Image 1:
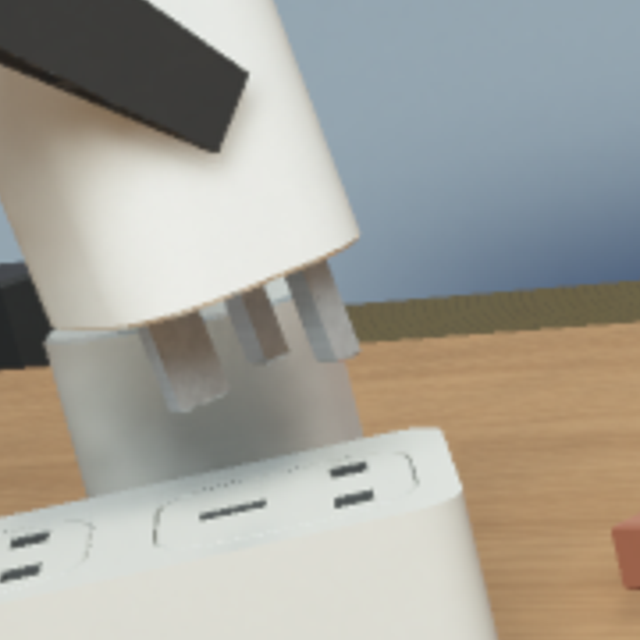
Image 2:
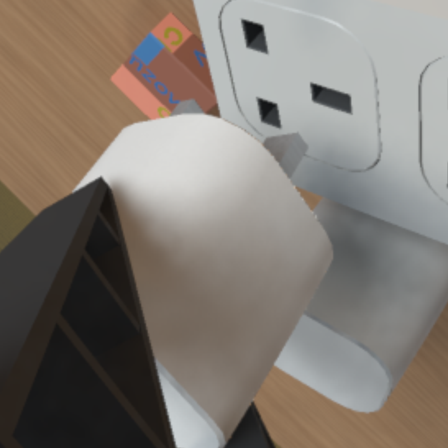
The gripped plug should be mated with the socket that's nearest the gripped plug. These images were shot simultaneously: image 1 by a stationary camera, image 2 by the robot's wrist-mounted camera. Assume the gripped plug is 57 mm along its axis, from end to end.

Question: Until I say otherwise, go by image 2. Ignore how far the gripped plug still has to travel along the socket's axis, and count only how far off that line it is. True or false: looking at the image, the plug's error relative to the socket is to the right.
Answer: True

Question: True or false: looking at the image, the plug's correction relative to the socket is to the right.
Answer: False

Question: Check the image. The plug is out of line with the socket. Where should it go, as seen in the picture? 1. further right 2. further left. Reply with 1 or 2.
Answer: 2

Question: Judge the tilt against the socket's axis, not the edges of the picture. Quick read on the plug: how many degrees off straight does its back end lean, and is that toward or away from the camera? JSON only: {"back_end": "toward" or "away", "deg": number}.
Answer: {"back_end": "toward", "deg": 4}

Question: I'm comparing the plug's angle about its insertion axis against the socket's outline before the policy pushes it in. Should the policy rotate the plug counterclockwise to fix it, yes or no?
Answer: No.

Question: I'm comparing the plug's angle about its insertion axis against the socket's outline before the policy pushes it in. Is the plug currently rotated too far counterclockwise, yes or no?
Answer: Yes.

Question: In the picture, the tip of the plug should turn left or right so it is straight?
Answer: right

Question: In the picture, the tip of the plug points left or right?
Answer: left

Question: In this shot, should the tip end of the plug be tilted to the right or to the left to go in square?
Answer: It should be tilted to the right.
